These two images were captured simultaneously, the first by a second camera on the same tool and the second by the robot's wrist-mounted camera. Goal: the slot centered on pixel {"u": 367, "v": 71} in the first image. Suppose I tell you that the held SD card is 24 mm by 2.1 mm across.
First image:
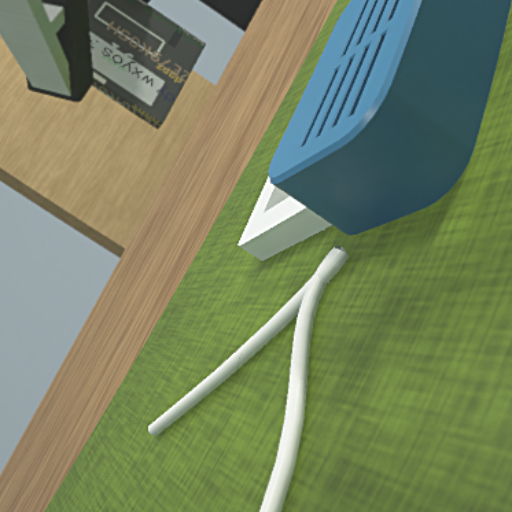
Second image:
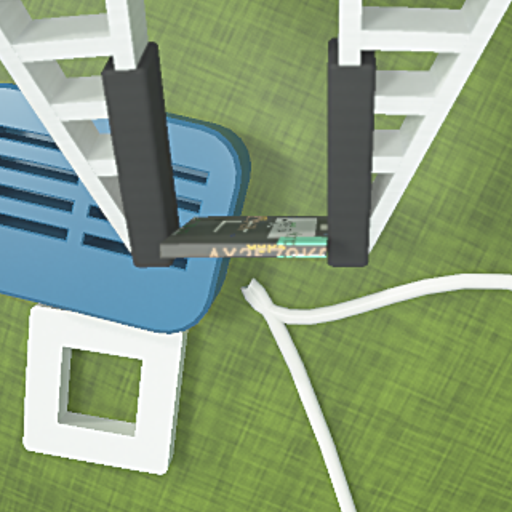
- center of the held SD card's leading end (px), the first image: (183, 84)
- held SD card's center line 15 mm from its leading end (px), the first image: (116, 39)
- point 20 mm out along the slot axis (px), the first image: (292, 16)
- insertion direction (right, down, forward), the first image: [0.83, 0.55, 0.13]
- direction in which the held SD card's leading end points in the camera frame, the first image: [0.83, 0.55, 0.13]
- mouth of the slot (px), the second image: (153, 165)
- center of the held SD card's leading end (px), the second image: (260, 221)
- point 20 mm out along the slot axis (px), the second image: (132, 172)
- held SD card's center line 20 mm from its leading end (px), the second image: (250, 237)
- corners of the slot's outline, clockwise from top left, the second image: (102, 148), (208, 173), (205, 184), (100, 159)
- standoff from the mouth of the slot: 32 mm
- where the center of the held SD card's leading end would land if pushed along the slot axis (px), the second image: (273, 202)
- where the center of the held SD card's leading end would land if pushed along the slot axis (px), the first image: (319, 178)

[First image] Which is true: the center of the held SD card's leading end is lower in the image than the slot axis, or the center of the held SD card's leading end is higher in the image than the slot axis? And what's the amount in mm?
23 mm lower

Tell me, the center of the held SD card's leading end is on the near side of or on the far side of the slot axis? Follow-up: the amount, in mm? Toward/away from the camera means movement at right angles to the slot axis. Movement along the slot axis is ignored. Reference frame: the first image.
15 mm to the near side

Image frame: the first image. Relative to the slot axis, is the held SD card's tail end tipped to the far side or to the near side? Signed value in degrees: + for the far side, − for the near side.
0.0

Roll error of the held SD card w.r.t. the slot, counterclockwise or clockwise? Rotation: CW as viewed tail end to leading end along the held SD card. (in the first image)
counterclockwise
